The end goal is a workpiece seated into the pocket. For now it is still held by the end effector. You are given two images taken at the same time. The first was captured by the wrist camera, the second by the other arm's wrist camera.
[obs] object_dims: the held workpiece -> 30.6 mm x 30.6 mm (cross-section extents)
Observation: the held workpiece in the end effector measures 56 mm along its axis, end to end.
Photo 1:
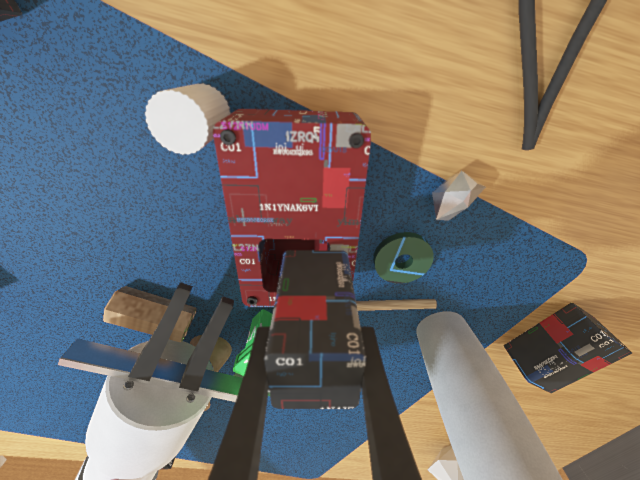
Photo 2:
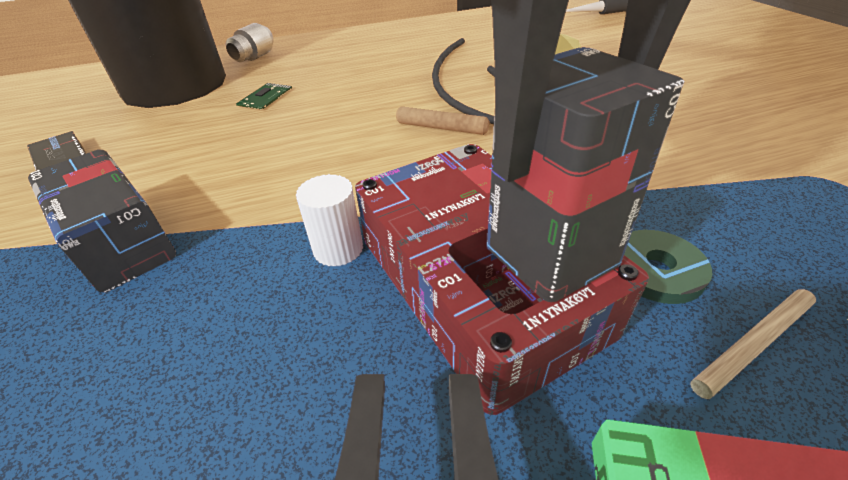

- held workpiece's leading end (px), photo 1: [315, 275]
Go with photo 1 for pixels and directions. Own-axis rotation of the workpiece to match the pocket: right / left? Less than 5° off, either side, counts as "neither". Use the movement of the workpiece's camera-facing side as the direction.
neither
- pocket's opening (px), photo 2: [516, 259]
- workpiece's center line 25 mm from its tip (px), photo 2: [564, 187]
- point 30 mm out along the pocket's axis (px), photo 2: [529, 180]
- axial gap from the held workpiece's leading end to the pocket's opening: 0.6 mm
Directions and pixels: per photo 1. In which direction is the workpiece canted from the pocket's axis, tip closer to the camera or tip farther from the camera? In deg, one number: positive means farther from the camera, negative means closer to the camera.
+2
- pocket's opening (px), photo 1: [294, 267]
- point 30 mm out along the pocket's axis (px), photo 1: [290, 315]
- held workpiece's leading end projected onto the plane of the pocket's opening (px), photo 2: [551, 255]
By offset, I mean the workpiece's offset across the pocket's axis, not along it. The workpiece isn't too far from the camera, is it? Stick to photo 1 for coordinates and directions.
Yes, it is.
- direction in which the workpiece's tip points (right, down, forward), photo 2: [0.06, 0.75, 0.66]
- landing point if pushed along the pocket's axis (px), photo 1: [315, 274]
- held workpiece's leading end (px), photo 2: [551, 253]
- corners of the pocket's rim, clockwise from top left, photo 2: [443, 247], [524, 212], [596, 272], [507, 319]
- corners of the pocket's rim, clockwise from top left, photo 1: [257, 238], [330, 239], [327, 293], [263, 292]
